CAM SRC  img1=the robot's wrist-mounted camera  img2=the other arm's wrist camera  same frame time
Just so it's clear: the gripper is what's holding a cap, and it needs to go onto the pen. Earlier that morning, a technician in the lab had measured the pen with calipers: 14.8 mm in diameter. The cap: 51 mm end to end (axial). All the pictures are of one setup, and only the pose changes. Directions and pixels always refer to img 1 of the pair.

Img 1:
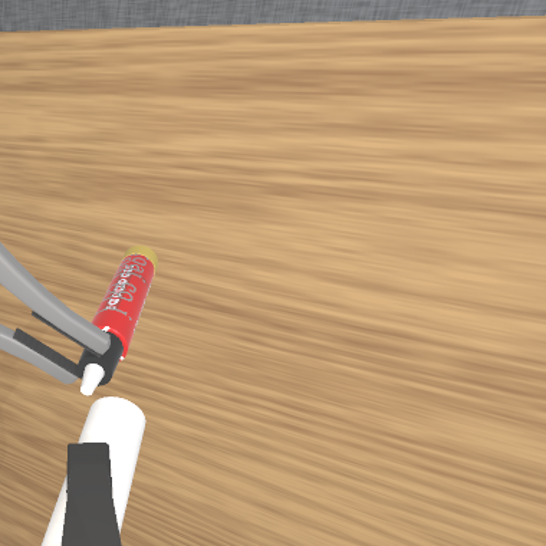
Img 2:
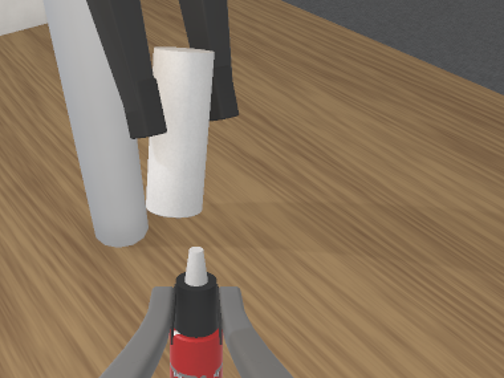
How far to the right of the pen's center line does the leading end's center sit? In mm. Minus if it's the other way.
12.8
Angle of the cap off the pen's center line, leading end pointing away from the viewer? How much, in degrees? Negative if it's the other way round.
-4.8

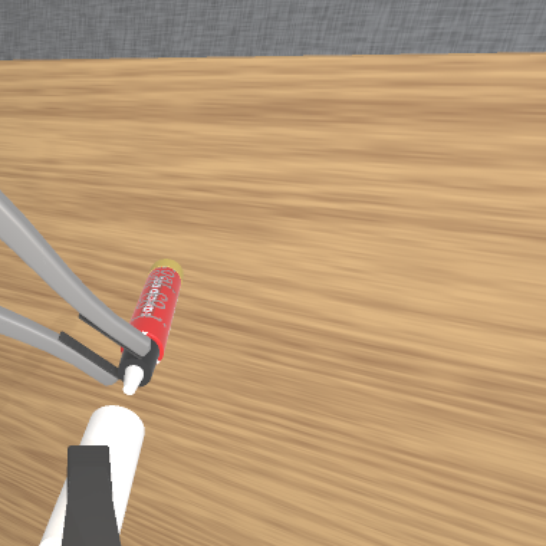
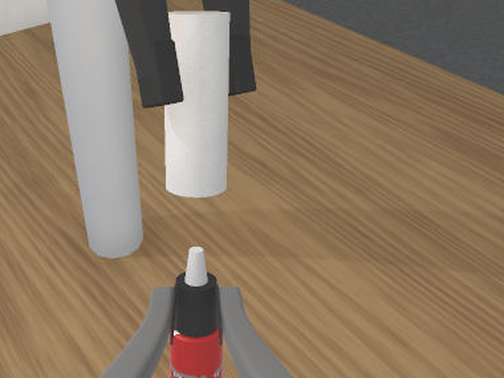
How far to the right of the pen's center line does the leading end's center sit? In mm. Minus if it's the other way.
0.0
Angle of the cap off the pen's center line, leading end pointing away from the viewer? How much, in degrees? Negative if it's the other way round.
0.0
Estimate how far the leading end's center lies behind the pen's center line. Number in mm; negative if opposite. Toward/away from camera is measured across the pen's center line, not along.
0.0
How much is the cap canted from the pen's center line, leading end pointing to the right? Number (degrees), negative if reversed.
0.0

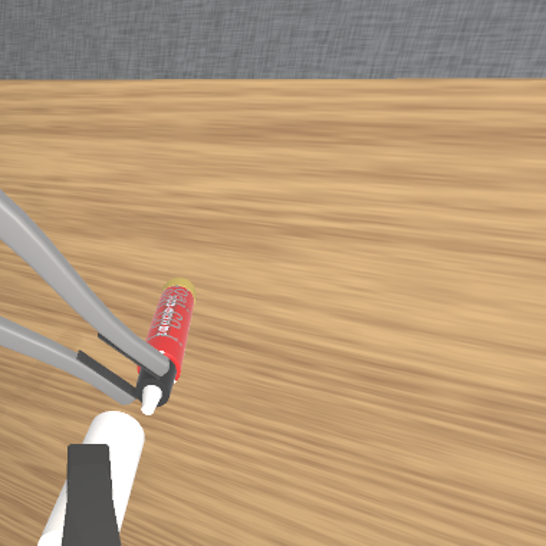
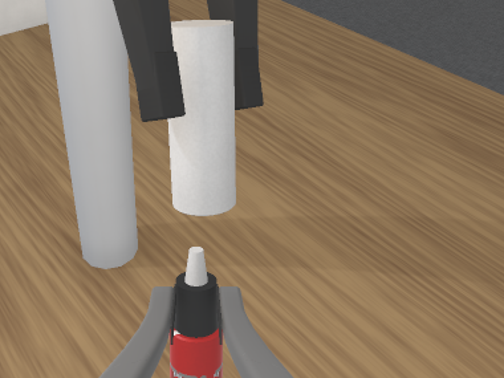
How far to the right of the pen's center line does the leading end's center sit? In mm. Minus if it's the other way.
-7.8
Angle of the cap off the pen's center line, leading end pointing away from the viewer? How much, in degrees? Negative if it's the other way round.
2.7
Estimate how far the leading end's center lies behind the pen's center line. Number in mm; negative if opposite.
-1.3
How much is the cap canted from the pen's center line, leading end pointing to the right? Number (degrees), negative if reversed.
0.7

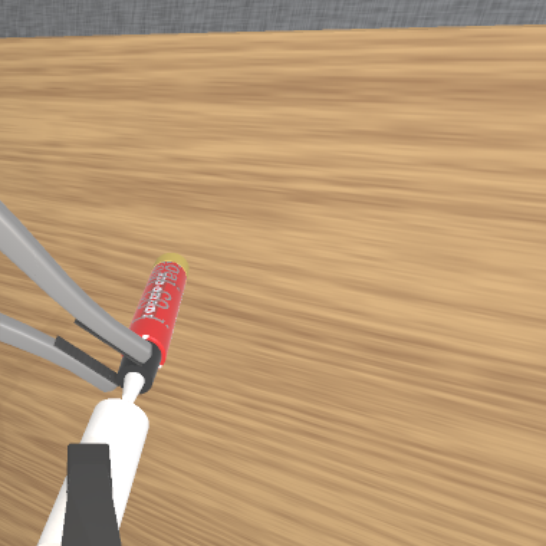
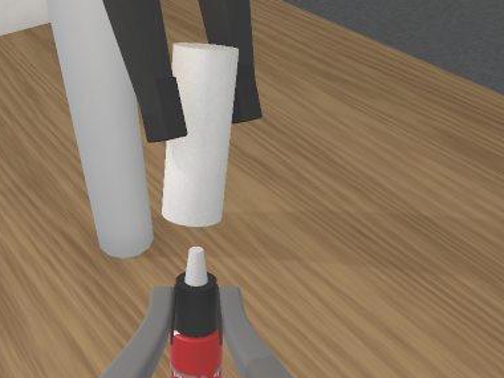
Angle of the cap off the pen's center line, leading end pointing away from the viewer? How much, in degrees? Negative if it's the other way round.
-4.8
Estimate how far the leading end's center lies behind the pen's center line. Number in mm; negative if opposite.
-1.6
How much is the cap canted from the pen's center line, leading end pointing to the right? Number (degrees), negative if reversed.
0.8
